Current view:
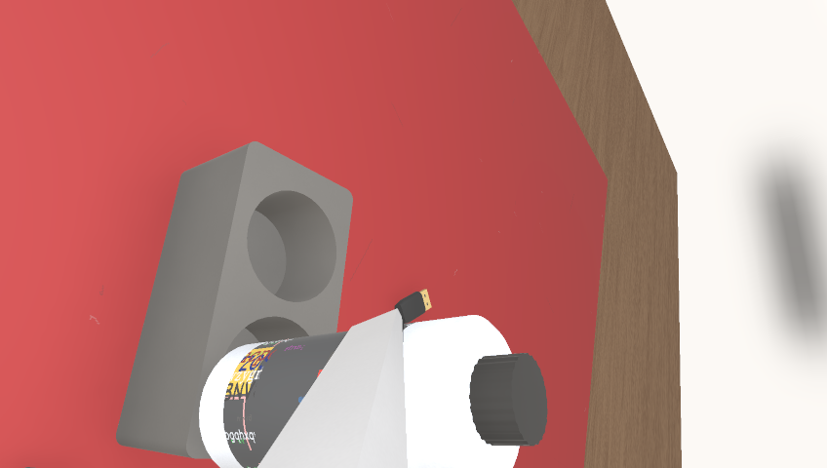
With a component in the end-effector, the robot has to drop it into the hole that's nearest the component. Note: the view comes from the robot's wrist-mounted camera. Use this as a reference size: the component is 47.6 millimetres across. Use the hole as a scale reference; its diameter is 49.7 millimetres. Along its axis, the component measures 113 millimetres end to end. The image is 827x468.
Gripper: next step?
Swing the component's back end 3° toward the bottom of the picture and 4° to the near side, pivoting on its leading end. Shift the component 1.1 cm toward the top of the picture and 1.1 cm to the far side. Then guide it straight in.
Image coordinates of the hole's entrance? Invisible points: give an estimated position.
[274, 378]
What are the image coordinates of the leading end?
[251, 407]
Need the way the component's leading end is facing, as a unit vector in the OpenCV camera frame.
[-0.82, 0.20, 0.53]
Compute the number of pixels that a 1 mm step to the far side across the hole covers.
2.0
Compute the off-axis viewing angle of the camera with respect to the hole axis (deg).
37
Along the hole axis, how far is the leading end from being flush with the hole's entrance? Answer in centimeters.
0.2 cm
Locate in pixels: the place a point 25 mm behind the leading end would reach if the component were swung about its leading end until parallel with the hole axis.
[294, 410]
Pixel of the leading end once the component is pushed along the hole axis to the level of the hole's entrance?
[248, 407]
